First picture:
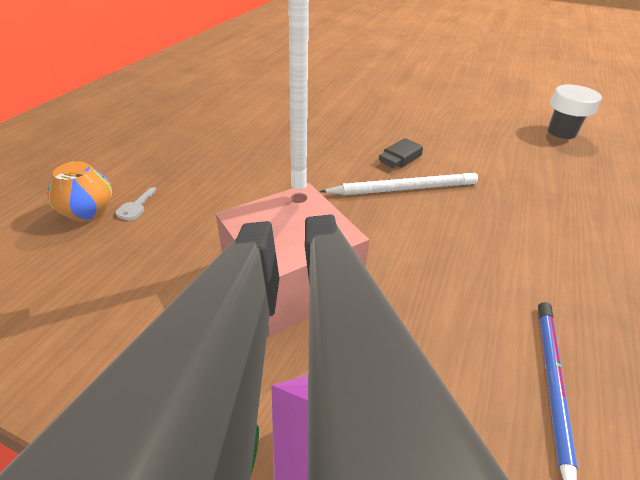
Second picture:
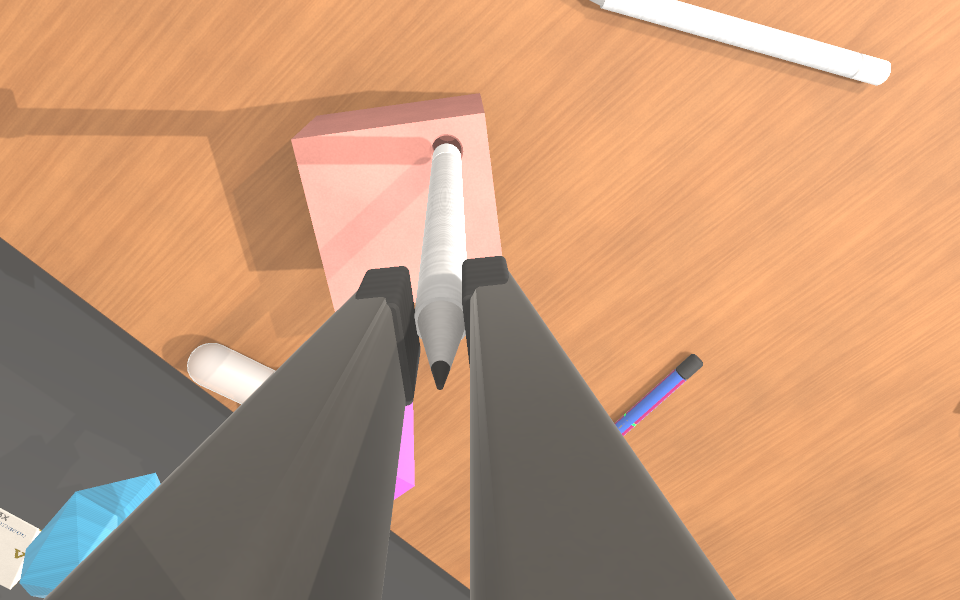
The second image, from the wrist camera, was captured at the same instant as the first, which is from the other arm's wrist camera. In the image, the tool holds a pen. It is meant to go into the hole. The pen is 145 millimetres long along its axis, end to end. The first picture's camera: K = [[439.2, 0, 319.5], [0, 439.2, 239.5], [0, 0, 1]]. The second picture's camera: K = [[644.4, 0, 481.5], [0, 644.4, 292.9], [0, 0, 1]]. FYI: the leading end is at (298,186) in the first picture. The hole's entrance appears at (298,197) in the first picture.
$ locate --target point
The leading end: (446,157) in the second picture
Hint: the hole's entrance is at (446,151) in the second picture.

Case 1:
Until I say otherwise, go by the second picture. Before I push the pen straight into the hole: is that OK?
Yes. It's lined up and straight, so guide it straight in.

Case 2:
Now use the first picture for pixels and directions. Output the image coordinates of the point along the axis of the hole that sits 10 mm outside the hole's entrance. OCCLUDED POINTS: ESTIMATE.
(298,185)

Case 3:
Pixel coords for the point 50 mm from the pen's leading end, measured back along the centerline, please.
(298,115)

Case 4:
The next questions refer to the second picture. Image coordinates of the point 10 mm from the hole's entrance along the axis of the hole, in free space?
(446,157)

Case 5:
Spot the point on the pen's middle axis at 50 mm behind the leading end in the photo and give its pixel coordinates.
(445,199)

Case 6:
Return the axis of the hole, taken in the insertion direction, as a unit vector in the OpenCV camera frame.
[-0.04, -0.43, 0.90]

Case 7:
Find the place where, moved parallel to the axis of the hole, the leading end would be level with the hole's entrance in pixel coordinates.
(447,151)

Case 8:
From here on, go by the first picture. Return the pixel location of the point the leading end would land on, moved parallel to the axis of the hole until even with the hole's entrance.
(298,197)
